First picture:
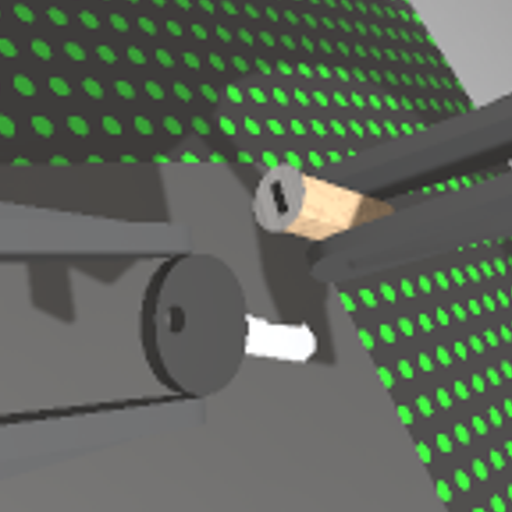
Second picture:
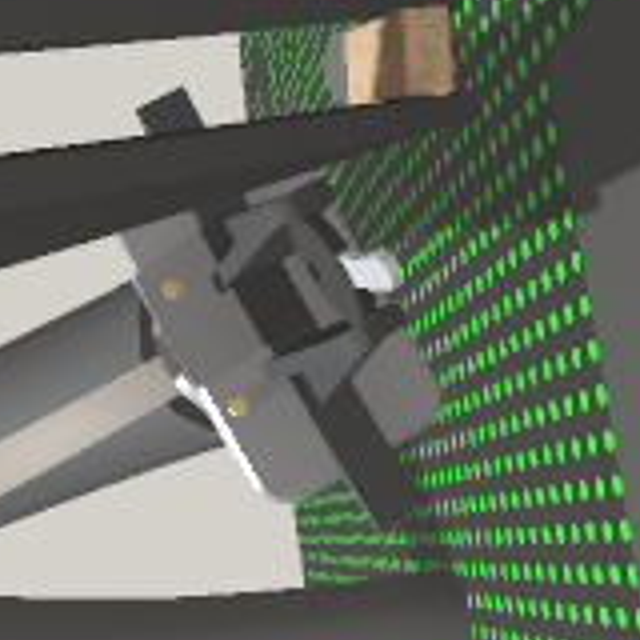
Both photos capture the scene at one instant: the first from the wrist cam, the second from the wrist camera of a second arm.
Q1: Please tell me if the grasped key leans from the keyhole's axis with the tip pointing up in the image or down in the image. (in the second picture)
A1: up

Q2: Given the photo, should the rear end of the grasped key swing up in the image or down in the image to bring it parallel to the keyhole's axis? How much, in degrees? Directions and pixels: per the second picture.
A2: up, 5 degrees
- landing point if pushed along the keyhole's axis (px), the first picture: [313, 344]
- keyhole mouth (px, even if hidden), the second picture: [366, 67]

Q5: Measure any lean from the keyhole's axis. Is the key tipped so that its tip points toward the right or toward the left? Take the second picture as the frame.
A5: Its tip points toward the right.

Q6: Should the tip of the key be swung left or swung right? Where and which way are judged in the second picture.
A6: It should be swung left.
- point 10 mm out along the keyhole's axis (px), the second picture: [350, 71]

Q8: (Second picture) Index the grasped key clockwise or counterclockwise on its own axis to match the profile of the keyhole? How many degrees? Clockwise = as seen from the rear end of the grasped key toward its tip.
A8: counterclockwise, 26 degrees
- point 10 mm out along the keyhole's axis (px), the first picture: [238, 185]
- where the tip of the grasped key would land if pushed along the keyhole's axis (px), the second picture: [395, 268]
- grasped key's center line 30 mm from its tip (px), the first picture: [190, 323]

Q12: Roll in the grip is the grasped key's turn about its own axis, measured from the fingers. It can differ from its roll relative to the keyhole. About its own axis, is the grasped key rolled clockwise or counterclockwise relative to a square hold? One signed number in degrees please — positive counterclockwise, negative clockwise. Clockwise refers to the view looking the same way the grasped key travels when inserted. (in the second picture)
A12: -2
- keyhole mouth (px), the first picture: [279, 197]
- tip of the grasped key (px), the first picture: [310, 344]
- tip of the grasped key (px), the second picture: [393, 268]

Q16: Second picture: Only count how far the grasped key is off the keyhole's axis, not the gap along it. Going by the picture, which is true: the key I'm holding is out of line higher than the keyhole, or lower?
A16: lower

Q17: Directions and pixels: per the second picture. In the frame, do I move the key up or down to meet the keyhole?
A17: up
